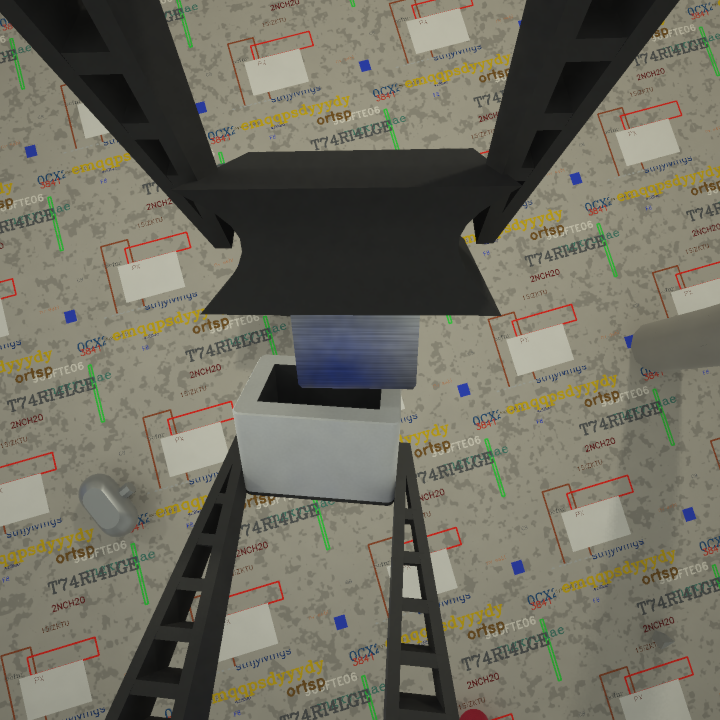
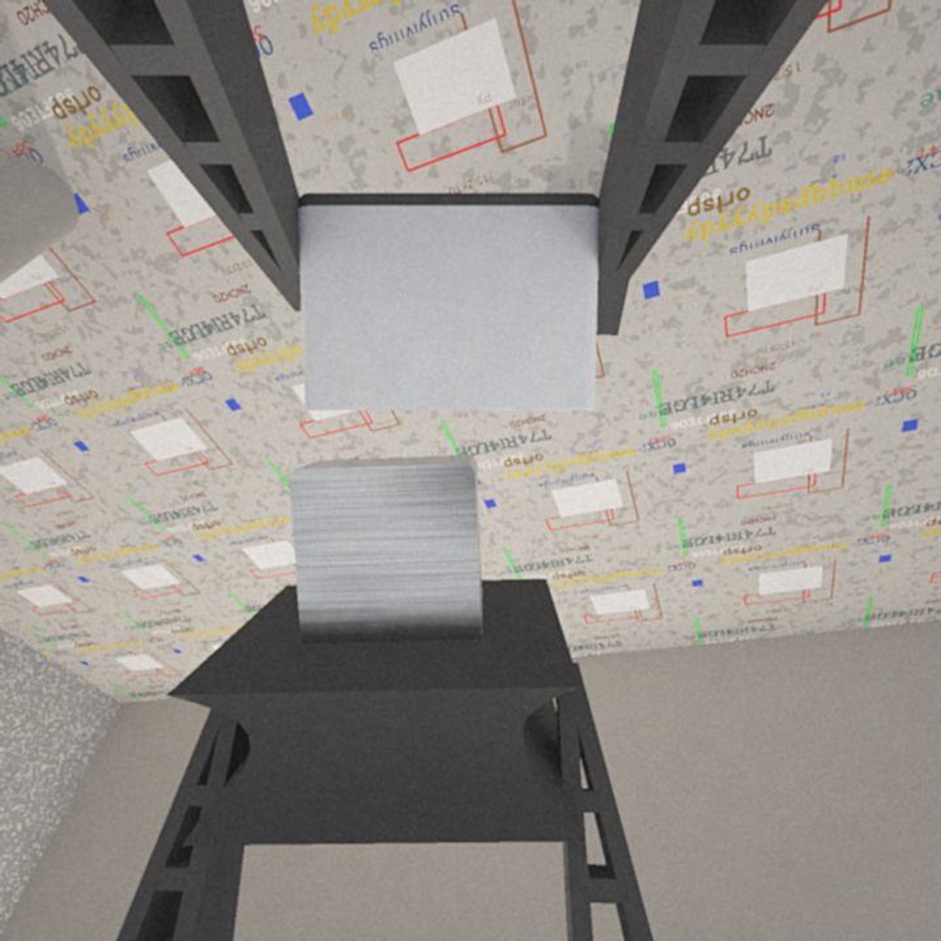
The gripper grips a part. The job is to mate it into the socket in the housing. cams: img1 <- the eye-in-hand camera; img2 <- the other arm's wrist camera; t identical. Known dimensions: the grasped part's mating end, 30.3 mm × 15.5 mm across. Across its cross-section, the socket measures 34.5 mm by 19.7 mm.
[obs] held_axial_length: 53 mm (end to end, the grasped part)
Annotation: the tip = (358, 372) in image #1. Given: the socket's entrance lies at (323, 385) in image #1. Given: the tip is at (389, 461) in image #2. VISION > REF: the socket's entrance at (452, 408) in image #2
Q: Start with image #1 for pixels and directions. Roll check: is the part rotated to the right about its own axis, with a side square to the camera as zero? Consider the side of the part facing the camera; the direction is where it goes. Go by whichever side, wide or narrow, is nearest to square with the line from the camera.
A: no
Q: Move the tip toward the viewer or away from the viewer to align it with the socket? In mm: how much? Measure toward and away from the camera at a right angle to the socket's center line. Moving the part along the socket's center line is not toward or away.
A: away, 7.2 mm
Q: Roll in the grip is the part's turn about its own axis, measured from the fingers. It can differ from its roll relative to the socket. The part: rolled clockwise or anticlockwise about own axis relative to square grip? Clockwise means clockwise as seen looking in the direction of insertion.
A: clockwise
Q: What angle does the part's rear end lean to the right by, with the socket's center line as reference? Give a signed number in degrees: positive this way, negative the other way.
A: -2
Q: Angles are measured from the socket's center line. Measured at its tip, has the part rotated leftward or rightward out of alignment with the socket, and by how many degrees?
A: Rightward, 2°
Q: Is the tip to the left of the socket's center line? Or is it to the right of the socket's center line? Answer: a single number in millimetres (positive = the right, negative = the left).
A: 10.0
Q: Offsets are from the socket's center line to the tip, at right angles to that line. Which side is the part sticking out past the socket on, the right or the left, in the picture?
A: right
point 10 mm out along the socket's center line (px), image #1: (322, 356)
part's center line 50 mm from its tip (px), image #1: (353, 177)
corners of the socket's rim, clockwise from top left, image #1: (274, 363), (383, 370), (379, 409), (256, 401)
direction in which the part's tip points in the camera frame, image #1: [0.02, 0.85, 0.53]
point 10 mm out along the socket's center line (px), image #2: (452, 463)
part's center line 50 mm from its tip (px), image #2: (404, 730)
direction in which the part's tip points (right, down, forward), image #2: [-0.04, -0.99, -0.12]
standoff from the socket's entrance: 9.0 mm
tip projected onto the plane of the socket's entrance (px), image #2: (388, 409)
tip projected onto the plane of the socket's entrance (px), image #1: (358, 399)
